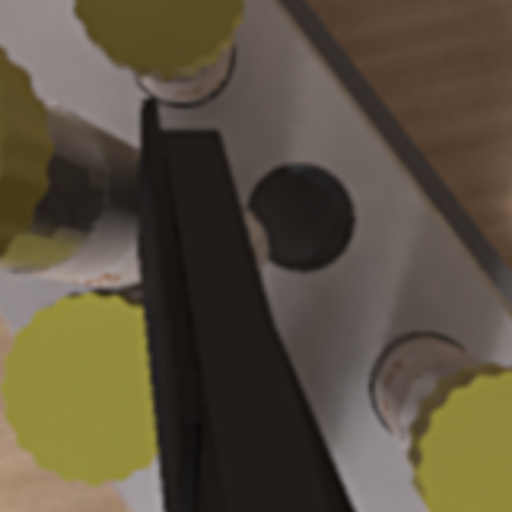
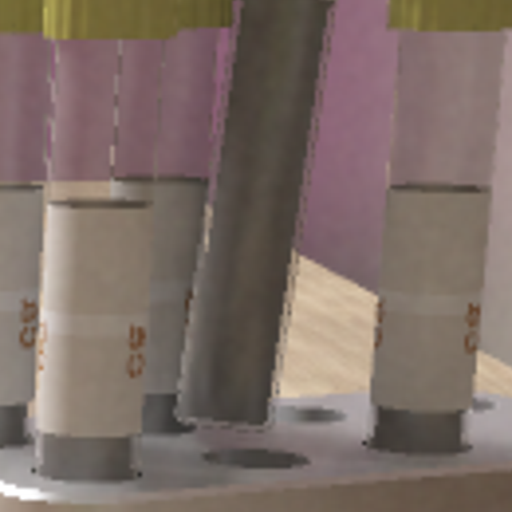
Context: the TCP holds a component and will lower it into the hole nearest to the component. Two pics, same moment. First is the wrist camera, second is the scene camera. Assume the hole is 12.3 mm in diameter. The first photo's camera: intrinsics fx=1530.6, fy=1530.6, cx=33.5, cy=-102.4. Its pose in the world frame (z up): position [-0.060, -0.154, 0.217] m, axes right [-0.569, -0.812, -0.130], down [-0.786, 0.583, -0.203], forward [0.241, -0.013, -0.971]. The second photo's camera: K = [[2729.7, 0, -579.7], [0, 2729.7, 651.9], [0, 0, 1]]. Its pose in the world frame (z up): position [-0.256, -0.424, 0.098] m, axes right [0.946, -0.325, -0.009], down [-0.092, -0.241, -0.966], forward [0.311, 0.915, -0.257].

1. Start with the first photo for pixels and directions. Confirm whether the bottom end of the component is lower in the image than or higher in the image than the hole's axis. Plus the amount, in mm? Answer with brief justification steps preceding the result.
Tip at (218, 251), hole at (300, 217)
Gap along the axis ≈ 1.8 mm
Pushed straight in, it lands at (218, 250)
Its miss has a component of 34.0 px toward the bottom of the picture
Scale that way ≈ 9.05 px/mm
Offset = 34.0 / 9.05 = 3.8 mm
Answer: lower, 3.8 mm
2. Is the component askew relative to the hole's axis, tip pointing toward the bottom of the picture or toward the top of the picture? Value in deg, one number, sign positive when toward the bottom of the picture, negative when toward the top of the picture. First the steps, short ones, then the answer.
Tip at (218, 251)
50 mm back along its center line: (113, 215)
If it were straight, that would be at (210, 264)
The difference has a component of 48.5 px toward the top of the picture
At about 12.6 px/mm, that's 48.5 / 12.6 = 3.8 mm
Its tail end leans asin(3.8 / 50) = 4° that way, so its tip points toward the bottom of the picture
Answer: 4
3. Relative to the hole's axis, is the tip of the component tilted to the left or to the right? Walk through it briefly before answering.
Tip at (218, 251)
50 mm back along its center line: (113, 215)
If it were straight, that would be at (210, 264)
The difference has a component of 96.7 px to the left
At about 12.32 px/mm, that's 96.7 / 12.32 = 7.8 mm
Its tail end leans asin(7.8 / 50) = 9° that way, so its tip points to the right
Answer: right
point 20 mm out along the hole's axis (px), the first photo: (308, 216)
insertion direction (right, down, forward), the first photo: [0.13, 0.20, 0.97]
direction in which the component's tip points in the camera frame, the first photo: [0.28, 0.27, 0.92]
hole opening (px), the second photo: (255, 458)
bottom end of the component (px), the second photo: (223, 427)
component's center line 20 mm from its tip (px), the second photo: (247, 259)
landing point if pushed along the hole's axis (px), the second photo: (222, 443)
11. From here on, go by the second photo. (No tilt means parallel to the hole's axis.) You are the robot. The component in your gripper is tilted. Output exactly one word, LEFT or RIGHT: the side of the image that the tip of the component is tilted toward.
LEFT
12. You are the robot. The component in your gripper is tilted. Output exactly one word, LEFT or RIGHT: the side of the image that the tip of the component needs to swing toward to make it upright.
RIGHT
